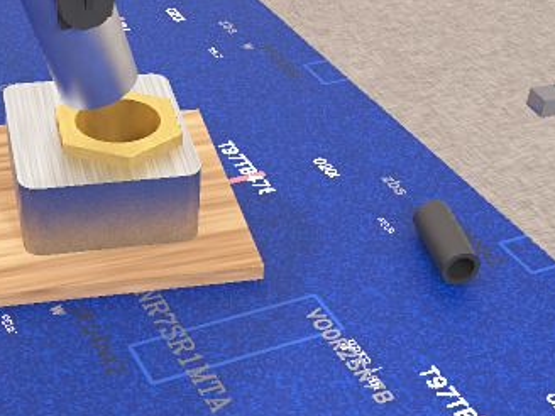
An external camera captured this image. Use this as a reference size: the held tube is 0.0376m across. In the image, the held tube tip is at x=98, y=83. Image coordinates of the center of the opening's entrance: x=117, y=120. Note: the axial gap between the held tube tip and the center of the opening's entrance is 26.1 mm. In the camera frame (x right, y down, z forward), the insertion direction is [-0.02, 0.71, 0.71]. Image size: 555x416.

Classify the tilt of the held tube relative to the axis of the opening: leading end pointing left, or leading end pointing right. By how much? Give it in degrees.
16 deg right
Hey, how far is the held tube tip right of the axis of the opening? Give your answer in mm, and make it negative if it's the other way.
-8.6
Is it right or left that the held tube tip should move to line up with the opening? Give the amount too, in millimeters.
8.6 mm right
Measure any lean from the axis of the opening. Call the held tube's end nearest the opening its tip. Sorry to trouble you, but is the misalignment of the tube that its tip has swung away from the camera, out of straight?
Yes
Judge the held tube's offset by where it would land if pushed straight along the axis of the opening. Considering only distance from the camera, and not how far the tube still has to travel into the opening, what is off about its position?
It is too close to the camera
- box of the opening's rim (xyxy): [74, 98, 160, 142]
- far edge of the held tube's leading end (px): x=97, y=60
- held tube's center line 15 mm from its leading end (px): x=88, y=55
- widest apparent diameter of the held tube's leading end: 82 px
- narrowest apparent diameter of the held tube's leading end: 46 px
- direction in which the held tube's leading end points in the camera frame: [0.26, 0.59, 0.76]
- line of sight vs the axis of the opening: 60 deg
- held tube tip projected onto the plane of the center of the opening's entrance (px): x=100, y=134
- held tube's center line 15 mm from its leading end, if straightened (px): x=97, y=52
